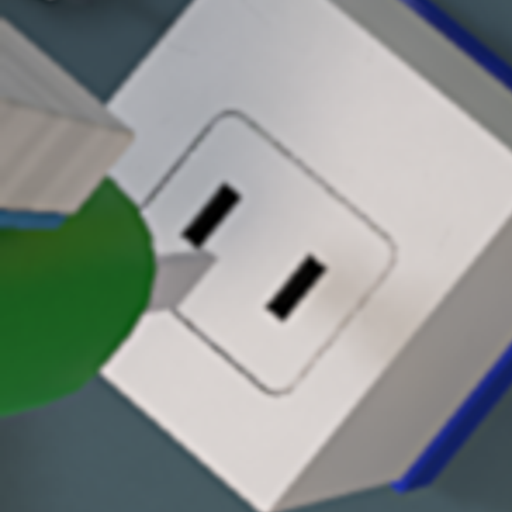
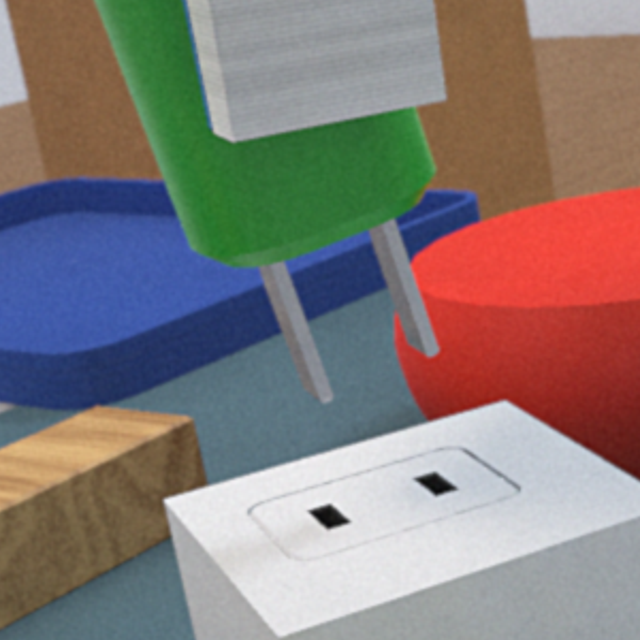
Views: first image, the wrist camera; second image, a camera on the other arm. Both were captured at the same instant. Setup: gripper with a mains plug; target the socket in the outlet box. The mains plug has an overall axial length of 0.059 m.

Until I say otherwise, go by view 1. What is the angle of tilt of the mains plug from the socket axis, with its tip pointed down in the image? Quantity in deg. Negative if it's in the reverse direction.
-5
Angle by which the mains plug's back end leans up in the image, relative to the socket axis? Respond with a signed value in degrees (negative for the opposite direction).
-5
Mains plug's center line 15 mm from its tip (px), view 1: [31, 249]
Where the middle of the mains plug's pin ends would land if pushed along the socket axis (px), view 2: [395, 496]
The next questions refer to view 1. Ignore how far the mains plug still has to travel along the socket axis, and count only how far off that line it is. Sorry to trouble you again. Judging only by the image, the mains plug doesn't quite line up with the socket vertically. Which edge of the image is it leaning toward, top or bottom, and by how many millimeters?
Top, 1.0 mm
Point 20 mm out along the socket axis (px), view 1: [111, 247]
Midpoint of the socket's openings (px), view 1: [253, 251]
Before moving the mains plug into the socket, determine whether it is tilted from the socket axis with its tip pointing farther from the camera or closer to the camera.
Farther
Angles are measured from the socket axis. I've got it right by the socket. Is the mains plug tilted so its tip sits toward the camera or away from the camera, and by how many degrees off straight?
Tip away from the camera, 7°
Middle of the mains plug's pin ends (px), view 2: [372, 372]
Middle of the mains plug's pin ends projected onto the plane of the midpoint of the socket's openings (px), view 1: [244, 242]
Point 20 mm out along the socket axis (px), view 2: [351, 333]
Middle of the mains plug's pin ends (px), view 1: [140, 238]
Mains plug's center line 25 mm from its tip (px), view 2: [298, 163]
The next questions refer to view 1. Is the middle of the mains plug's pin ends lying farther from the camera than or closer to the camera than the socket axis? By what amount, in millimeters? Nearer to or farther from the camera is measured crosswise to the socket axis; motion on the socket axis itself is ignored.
Farther, 1.1 mm
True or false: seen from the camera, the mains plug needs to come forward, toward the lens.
True
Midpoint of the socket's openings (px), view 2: [383, 499]
